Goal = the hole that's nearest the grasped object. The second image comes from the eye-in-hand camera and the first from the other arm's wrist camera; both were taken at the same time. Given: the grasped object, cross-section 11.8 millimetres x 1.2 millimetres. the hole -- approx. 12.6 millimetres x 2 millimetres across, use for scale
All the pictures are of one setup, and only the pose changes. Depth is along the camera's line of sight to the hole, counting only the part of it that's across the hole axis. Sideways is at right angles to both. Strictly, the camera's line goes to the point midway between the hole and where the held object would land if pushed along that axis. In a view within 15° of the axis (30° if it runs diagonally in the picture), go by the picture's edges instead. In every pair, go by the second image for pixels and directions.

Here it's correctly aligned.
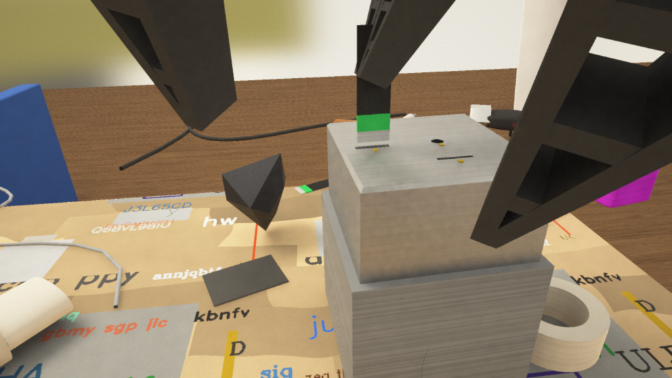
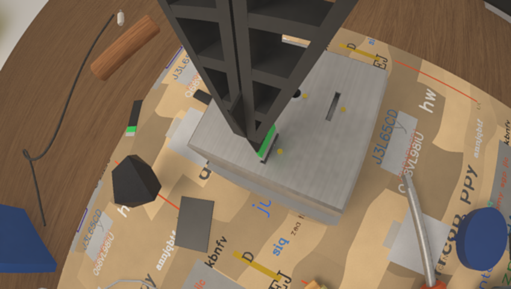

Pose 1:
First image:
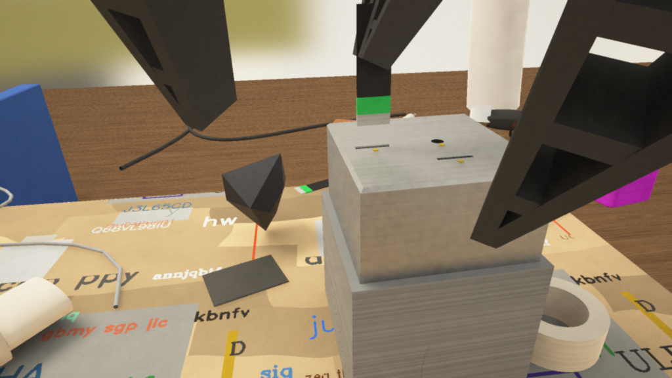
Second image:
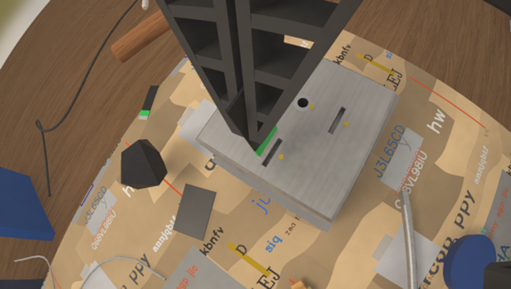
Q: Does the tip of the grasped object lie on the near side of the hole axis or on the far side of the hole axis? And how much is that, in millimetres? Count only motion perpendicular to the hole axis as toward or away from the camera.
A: 0.0 mm
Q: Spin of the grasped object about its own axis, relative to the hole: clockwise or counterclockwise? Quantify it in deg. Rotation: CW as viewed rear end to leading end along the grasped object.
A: 0°
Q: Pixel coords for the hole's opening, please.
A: (272, 151)
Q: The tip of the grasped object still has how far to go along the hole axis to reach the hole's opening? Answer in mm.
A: 8.2 mm

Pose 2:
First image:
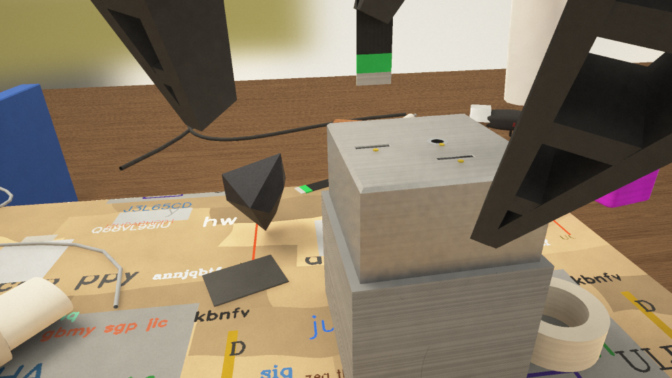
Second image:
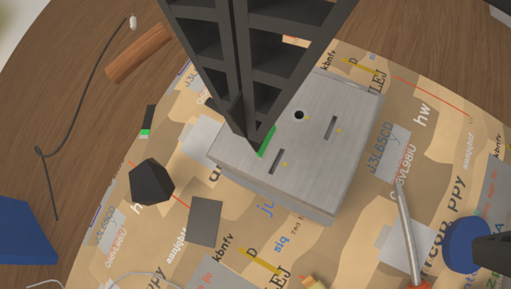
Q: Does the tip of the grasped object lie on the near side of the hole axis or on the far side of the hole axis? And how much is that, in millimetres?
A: Near side, 0.1 mm
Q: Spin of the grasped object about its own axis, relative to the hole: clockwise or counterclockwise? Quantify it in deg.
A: 0°
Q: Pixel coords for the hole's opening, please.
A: (276, 161)
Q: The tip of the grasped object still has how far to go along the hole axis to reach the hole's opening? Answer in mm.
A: 22.4 mm

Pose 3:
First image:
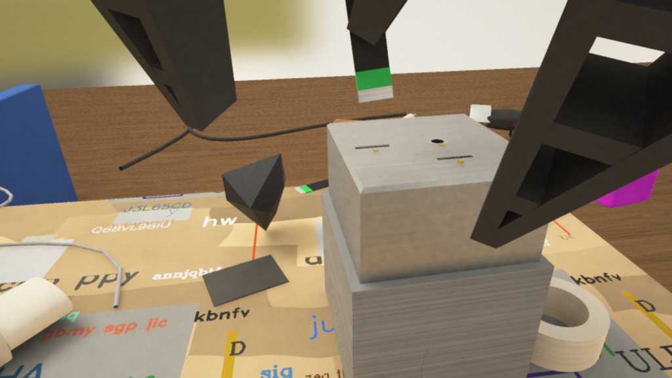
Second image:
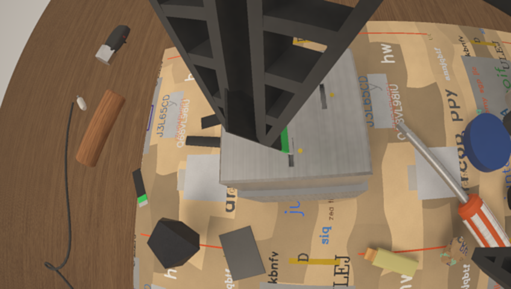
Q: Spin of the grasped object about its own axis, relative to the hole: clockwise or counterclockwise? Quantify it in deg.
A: Counterclockwise, 1°
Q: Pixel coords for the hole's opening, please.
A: (290, 151)
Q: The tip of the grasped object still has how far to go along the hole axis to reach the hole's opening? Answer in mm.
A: 17.6 mm
